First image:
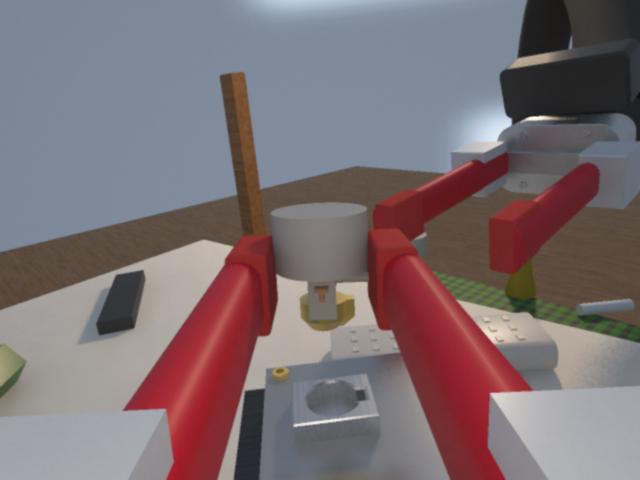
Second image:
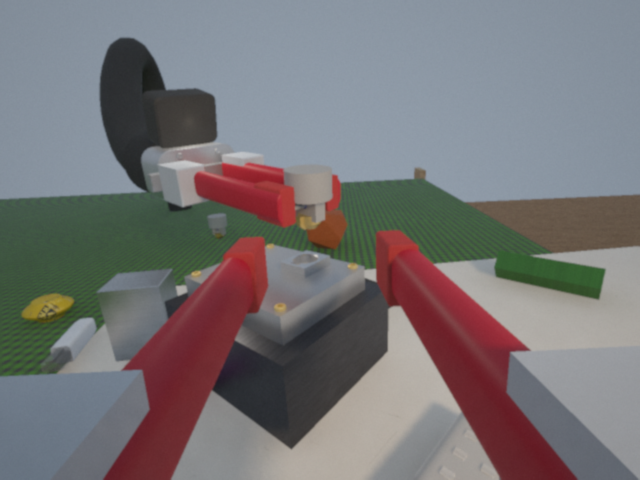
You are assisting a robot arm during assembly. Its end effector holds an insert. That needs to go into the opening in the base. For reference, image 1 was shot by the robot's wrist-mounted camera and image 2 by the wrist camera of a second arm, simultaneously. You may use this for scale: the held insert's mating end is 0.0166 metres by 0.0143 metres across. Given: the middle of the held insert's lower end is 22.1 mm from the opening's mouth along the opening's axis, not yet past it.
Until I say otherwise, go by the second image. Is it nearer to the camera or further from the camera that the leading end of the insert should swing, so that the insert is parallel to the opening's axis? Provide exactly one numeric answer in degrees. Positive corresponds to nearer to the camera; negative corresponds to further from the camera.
5
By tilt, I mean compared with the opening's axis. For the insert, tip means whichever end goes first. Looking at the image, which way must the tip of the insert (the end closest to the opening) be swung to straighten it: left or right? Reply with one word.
right
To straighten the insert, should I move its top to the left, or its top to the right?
Top to the left
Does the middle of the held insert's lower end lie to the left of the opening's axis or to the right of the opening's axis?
right
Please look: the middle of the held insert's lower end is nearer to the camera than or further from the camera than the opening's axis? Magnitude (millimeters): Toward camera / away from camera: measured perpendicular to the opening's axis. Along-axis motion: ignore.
3.7 mm nearer
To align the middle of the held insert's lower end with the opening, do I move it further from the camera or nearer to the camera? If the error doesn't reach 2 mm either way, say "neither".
further
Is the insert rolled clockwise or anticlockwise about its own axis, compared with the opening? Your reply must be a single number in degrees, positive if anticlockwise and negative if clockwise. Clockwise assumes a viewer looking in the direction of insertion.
-5
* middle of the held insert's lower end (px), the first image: (324, 325)
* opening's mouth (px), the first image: (332, 397)
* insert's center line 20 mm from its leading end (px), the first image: (321, 262)
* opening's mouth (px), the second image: (305, 258)
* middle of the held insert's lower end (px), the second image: (309, 226)
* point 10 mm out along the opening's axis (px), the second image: (304, 243)
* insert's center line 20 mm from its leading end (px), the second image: (308, 195)
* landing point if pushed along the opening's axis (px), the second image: (312, 260)
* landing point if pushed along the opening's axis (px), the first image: (330, 386)
